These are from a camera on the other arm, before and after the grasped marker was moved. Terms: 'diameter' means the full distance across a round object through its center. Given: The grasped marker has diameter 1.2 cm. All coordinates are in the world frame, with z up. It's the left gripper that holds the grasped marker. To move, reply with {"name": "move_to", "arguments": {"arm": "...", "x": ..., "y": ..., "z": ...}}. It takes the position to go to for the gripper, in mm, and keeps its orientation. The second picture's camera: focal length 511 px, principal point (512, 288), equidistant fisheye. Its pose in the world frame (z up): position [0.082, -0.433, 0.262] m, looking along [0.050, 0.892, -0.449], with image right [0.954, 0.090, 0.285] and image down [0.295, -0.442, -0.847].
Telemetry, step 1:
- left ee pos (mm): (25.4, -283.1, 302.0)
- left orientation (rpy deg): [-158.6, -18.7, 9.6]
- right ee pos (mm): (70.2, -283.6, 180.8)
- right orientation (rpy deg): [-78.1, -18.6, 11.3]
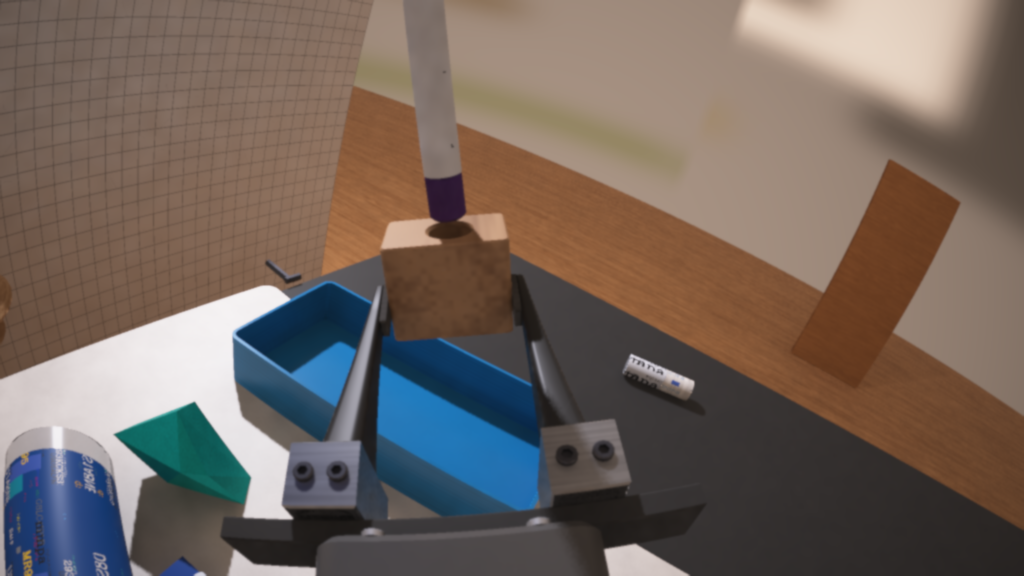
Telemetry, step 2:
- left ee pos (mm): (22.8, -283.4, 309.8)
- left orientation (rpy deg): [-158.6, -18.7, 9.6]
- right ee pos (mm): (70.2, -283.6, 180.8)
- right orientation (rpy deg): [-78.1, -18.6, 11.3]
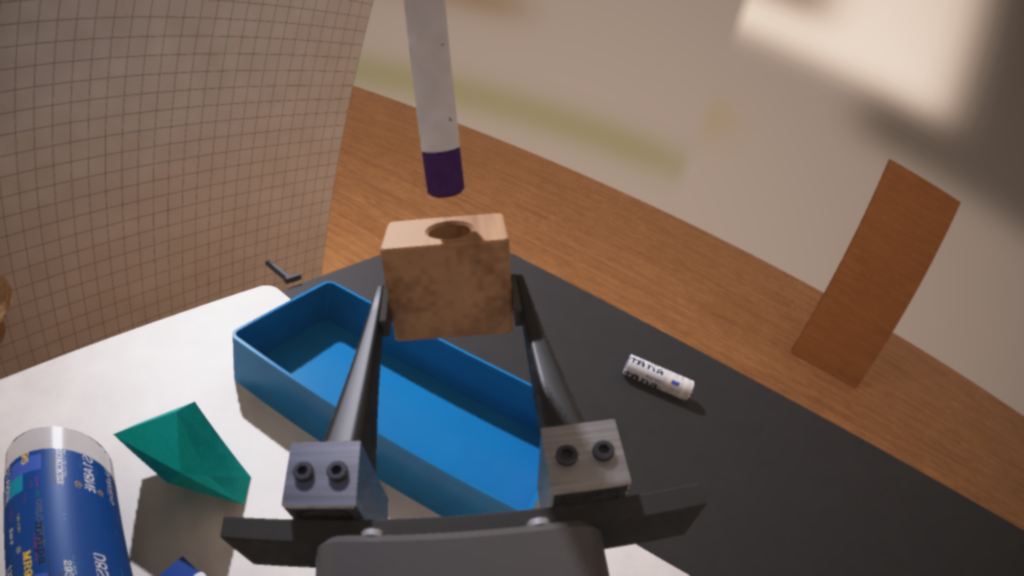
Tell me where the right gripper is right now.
(70.2, -283.6, 180.8)
